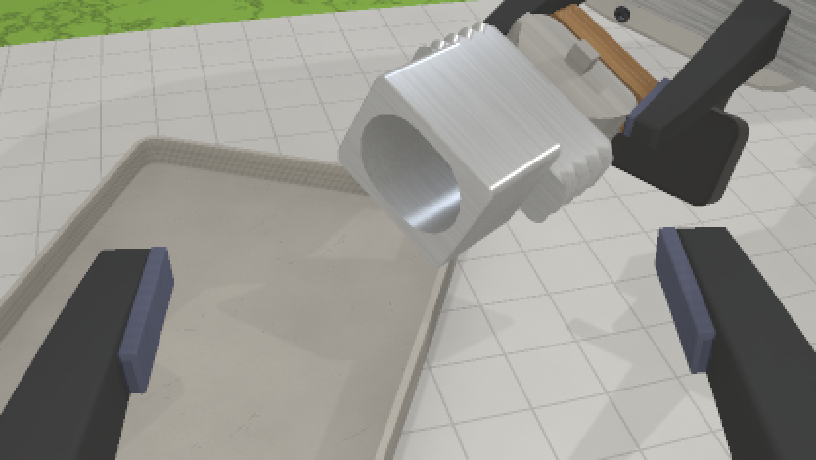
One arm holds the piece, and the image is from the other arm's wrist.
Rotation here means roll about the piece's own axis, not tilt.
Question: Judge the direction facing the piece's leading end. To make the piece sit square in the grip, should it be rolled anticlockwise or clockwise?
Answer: anticlockwise

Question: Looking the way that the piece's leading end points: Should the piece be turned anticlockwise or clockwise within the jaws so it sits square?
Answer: clockwise
